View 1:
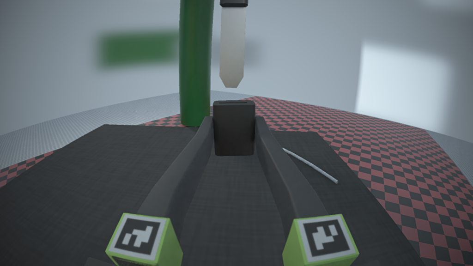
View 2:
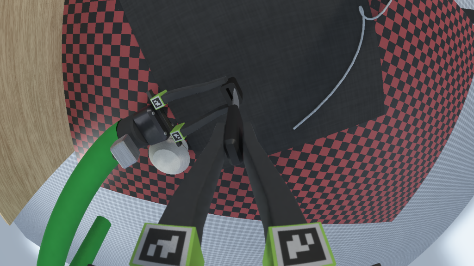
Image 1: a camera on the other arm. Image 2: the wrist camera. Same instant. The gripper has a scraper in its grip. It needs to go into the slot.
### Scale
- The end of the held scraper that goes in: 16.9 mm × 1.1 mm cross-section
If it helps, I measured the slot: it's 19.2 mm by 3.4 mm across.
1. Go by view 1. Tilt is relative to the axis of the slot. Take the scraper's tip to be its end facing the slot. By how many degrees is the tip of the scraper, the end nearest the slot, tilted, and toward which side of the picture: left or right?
2° to the left
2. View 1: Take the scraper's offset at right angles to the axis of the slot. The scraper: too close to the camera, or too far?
Too far
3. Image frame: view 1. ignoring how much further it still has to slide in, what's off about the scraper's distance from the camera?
it's too far
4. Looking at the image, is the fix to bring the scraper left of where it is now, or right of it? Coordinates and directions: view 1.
The fix is to bring it right.
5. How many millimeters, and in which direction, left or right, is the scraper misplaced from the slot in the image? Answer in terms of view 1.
1 mm, left
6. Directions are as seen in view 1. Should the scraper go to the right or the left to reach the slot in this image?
The right
